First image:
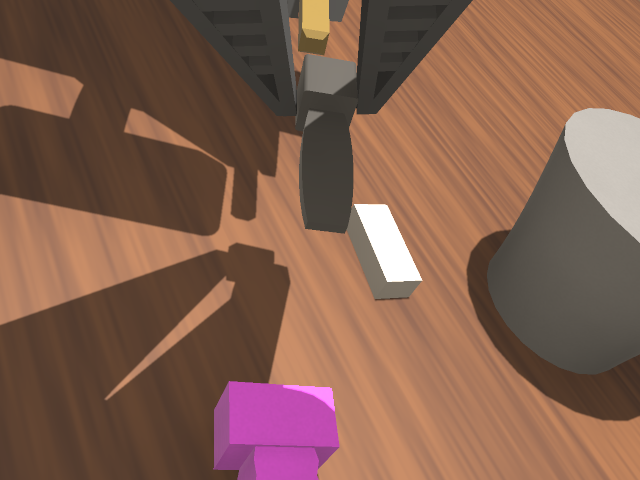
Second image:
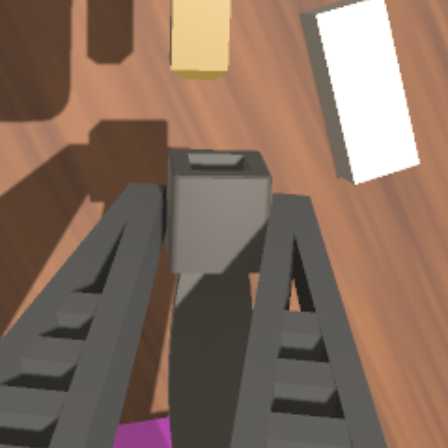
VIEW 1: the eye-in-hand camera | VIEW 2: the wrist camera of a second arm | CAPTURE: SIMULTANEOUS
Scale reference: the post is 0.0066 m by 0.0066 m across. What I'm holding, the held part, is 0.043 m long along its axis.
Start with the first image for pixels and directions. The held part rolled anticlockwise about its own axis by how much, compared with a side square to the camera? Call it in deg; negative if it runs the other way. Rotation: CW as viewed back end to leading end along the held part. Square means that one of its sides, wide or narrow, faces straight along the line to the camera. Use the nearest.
-12

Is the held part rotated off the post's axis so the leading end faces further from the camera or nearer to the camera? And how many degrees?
nearer, 1 deg

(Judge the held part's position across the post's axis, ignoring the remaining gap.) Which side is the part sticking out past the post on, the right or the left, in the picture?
right

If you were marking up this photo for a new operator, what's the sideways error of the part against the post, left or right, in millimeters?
Right, 2.8 mm

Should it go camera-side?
Yes.

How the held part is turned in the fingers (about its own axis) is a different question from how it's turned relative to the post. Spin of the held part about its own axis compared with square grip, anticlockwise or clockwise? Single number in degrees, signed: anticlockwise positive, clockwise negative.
-13

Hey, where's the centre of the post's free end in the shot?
x=313, y=45

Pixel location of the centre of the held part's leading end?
x=325, y=78

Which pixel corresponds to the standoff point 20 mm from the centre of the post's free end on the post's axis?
x=313, y=102

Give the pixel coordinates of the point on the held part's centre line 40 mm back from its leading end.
x=326, y=216

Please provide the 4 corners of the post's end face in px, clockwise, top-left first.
x=306, y=37, x=322, y=40, x=319, y=53, x=304, y=51

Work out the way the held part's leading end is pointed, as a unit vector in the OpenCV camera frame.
[0.00, -0.82, 0.57]

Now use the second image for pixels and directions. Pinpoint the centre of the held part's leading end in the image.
x=218, y=162

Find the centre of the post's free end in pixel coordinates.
x=197, y=76

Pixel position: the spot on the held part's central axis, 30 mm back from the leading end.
x=209, y=385

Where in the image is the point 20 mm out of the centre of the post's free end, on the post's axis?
x=192, y=235

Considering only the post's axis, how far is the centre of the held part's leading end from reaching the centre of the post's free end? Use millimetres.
10.6 mm

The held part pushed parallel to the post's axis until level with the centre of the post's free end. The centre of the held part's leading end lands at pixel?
x=222, y=76

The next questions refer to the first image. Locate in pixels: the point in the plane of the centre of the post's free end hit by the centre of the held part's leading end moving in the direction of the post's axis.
x=325, y=49
